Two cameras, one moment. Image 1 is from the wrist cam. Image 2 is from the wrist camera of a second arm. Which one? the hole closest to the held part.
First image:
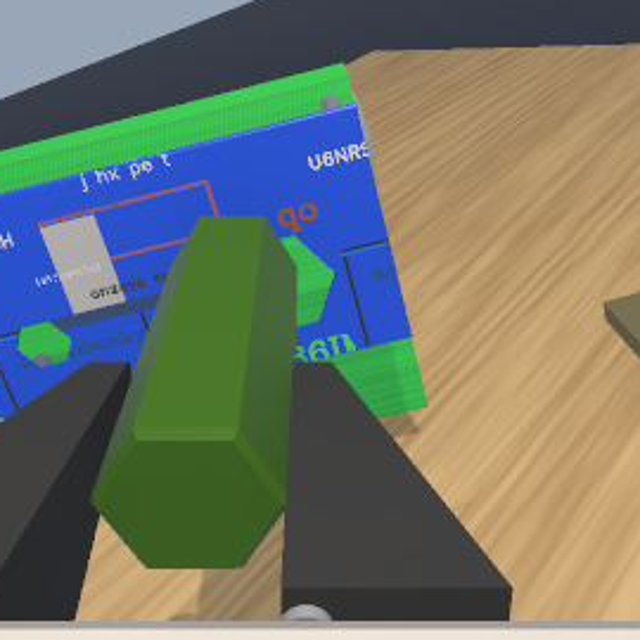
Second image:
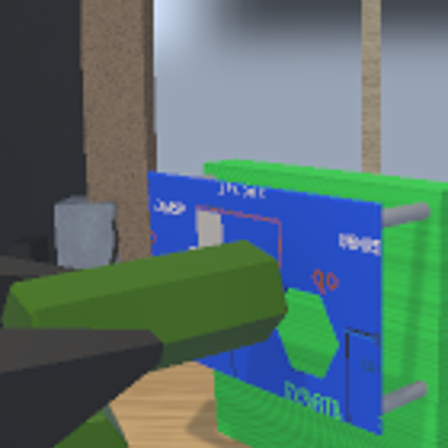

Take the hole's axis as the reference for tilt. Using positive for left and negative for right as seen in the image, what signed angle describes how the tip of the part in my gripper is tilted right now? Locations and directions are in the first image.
-3°
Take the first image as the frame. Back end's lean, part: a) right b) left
b
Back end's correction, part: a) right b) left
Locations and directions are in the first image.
a
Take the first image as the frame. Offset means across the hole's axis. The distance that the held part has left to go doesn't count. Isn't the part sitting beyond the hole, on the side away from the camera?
No
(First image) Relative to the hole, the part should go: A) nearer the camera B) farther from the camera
B
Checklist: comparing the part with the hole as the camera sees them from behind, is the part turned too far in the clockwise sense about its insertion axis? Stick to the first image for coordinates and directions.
Yes
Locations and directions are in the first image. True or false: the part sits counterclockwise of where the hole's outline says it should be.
False.
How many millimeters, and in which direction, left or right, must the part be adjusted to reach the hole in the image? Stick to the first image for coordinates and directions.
10.7 mm, right
